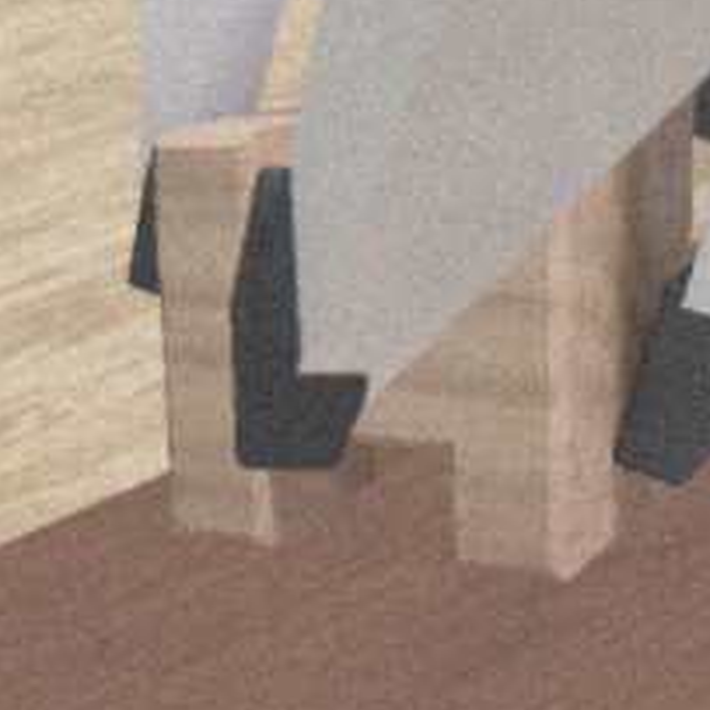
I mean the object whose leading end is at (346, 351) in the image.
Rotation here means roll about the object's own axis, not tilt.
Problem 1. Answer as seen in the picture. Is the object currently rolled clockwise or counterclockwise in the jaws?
Counterclockwise
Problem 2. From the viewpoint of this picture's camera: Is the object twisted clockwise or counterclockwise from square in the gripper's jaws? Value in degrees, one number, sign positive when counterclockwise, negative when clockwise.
17
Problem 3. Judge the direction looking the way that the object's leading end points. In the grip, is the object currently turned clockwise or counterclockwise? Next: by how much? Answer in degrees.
Clockwise, 17°
